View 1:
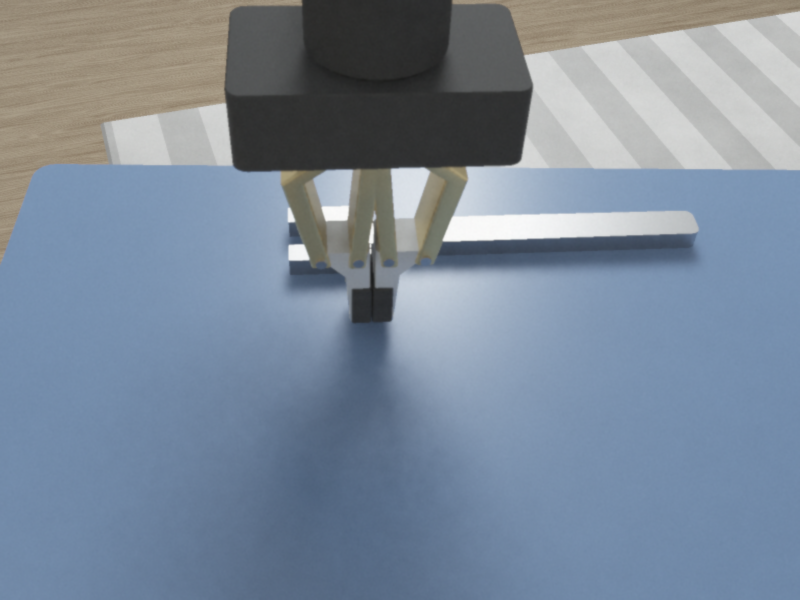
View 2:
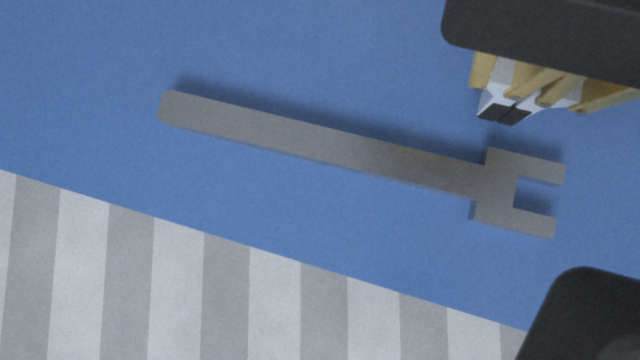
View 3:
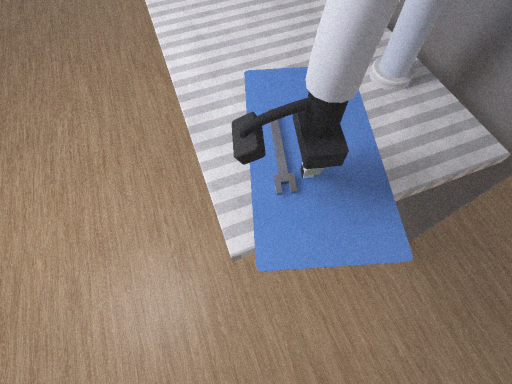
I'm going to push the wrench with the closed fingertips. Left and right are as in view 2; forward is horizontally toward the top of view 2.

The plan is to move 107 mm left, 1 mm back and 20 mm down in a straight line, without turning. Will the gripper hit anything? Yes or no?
Yes
